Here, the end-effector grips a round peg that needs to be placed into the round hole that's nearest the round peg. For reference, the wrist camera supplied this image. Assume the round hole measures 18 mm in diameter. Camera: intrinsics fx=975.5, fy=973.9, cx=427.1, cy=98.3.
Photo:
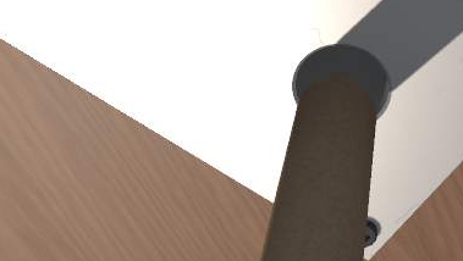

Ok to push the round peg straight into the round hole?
Yes. It's lined up and straight, so slide it straight in.
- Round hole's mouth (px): (341, 88)
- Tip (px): (340, 91)
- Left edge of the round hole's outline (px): (295, 81)
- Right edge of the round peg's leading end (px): (361, 94)
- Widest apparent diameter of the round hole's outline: 94 px
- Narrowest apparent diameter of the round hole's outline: 81 px
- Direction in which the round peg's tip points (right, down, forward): [0.00, -0.48, 0.88]
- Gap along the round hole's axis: 0.11 cm
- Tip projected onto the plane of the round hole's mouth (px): (341, 88)
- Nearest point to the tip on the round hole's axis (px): (341, 91)
